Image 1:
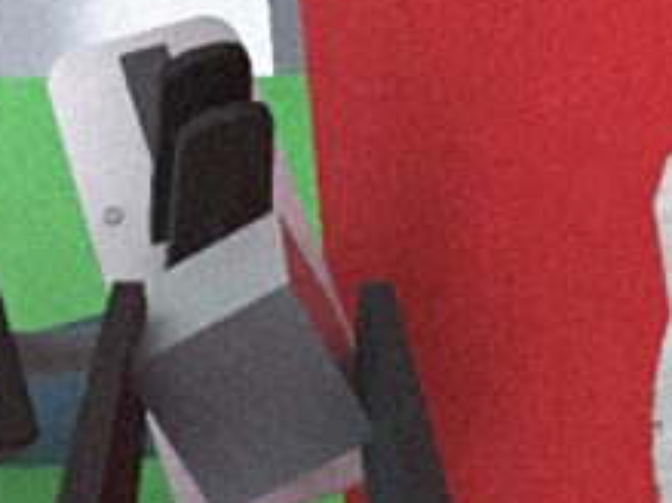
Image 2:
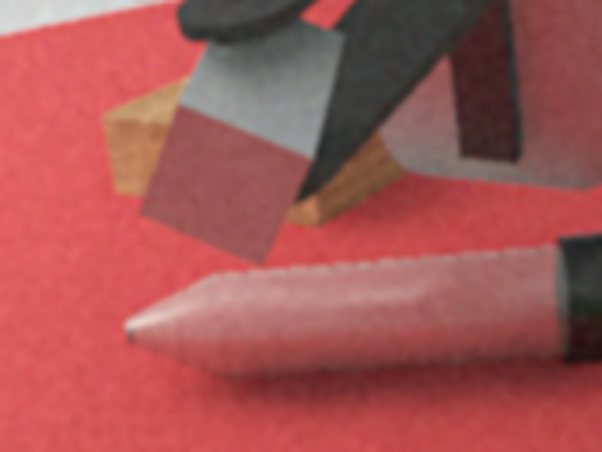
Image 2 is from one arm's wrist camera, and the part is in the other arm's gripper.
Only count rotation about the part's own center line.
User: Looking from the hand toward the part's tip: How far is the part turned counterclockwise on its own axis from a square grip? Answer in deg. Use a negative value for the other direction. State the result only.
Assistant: 30
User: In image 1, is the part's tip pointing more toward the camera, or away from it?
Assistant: away
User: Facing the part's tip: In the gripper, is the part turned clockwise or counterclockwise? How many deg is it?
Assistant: clockwise, 30°
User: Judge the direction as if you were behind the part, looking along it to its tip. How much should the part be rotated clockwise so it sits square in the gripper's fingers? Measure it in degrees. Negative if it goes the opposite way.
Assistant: 30
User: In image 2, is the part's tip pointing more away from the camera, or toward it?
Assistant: toward
